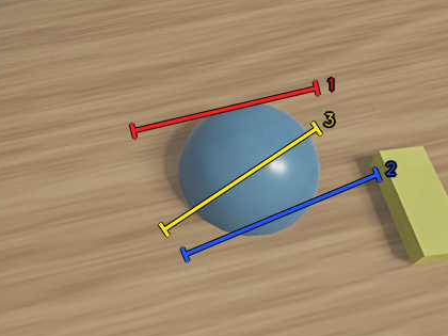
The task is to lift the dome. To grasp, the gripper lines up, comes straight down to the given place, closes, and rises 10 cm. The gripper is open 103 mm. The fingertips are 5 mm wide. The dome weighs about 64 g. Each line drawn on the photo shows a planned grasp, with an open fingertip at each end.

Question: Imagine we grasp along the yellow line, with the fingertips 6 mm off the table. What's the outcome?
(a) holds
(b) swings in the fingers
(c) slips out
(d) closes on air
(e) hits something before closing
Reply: a
